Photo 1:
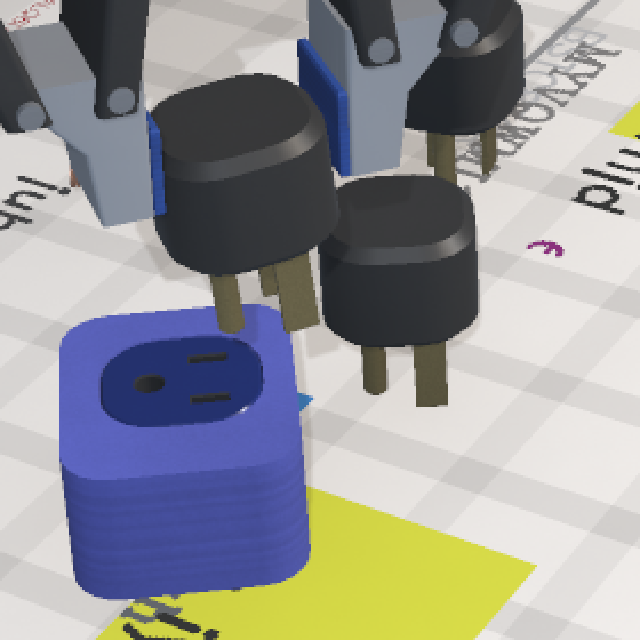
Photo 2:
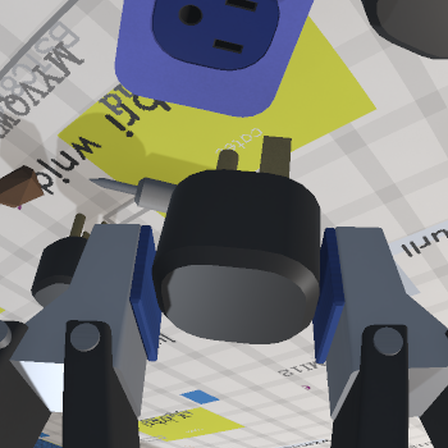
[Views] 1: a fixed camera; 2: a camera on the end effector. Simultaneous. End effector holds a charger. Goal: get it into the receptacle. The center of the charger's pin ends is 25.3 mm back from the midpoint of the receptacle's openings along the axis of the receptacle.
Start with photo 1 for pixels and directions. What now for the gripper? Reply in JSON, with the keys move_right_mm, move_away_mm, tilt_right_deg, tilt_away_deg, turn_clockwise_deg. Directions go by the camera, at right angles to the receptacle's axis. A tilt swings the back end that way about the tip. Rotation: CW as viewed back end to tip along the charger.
{"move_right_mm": -15.9, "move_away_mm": 19.3, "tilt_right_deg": 4, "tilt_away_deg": 0, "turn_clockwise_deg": 15}

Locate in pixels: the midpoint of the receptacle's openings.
(180, 380)

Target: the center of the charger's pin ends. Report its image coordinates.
(263, 318)

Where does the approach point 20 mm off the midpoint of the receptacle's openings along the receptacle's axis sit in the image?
(172, 291)

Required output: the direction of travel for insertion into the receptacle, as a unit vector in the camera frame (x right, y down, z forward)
[0.04, 0.88, 0.48]

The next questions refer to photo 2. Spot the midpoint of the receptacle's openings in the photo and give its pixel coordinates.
(214, 20)

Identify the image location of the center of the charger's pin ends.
(254, 157)

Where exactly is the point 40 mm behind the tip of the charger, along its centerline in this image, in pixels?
(234, 300)

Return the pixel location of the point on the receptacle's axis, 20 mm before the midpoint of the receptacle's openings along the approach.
(206, 62)

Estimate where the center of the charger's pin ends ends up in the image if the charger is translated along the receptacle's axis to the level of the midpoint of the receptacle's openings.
(255, 95)

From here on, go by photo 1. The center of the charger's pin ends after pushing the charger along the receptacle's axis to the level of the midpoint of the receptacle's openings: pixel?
(273, 433)

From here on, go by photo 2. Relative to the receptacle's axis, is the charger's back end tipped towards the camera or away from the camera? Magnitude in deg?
towards, 1 deg

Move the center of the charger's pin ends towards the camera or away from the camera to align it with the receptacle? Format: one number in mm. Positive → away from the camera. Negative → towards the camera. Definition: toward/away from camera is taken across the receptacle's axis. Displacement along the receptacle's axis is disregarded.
-21.9
